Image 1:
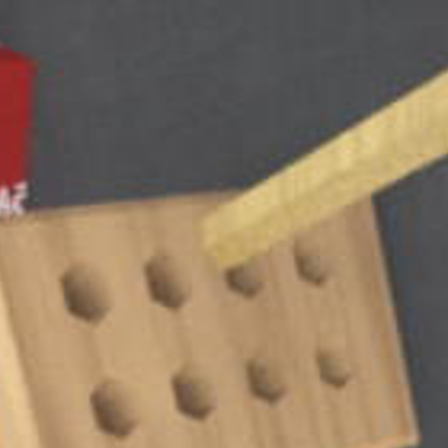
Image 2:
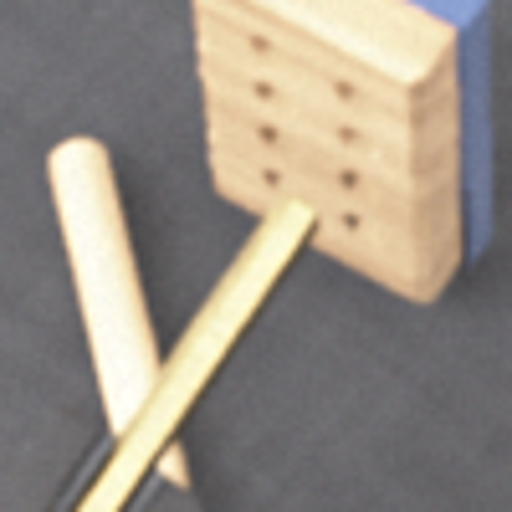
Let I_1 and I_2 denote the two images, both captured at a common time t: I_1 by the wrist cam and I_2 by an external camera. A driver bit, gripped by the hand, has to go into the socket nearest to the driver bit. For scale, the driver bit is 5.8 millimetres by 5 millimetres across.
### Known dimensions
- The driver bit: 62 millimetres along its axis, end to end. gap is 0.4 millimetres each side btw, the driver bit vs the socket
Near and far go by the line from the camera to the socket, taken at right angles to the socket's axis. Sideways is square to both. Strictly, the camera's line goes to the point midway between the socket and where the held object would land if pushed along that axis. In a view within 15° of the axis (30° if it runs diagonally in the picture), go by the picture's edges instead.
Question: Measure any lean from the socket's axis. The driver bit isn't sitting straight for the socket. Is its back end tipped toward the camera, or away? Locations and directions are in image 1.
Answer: Away
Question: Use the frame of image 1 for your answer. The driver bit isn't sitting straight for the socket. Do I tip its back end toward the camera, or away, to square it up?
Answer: Toward
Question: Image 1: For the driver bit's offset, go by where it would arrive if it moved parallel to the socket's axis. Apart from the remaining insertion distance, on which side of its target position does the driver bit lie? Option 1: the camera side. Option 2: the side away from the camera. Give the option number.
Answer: 1
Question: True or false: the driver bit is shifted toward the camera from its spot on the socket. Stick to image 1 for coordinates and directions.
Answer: True
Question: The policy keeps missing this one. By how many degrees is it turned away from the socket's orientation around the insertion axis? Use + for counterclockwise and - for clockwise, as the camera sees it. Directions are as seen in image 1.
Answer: -18.5°
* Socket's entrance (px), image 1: (168, 280)
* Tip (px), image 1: (221, 241)
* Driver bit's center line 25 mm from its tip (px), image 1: (427, 124)
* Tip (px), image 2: (302, 209)
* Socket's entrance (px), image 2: (358, 143)
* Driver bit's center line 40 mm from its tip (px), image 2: (118, 479)
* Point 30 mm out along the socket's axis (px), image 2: (219, 335)
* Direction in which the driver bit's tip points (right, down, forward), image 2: [0.52, -0.77, 0.36]
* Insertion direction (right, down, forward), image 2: [0.54, -0.75, 0.38]
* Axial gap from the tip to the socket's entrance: 12 mm
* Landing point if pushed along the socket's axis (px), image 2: (358, 132)
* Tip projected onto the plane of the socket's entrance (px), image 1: (147, 282)
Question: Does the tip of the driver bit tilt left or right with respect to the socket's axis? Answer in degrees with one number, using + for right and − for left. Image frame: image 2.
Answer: -1.5
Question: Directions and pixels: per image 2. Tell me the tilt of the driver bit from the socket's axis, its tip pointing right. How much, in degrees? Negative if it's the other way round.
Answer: -1.5
